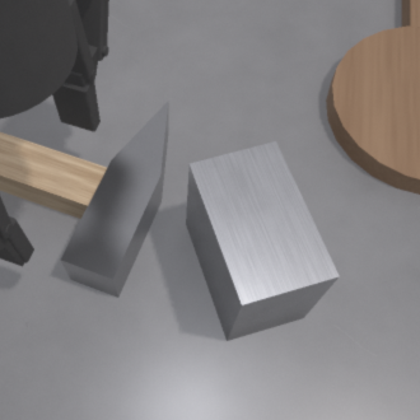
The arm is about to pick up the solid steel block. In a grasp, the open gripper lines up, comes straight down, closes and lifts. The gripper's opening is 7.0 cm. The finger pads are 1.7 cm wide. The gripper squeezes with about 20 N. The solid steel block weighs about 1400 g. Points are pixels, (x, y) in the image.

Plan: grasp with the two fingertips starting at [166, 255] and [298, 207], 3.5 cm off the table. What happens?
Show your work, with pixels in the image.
Way in: clear.
The fingers overlap it by 2.7 cm from their tips.
Width at the pads: 4.2 cm
Once gripped, the pads press on it head-on.
Weight: about 1400 g
Center of mass: [250, 246], 0.9 cm horizontally from the middle of where it's gripped
The pads can hold that.
Answer: It's held firmly, and lifts cleanly.
